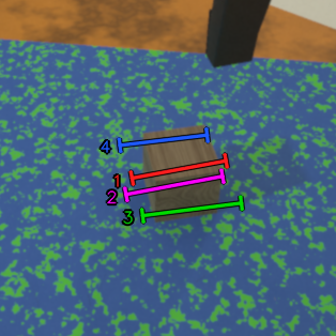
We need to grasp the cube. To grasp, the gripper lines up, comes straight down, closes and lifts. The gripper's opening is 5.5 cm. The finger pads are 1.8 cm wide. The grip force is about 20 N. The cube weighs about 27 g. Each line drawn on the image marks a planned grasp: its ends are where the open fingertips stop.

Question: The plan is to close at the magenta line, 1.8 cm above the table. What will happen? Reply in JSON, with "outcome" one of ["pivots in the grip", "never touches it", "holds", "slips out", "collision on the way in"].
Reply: {"outcome": "holds"}
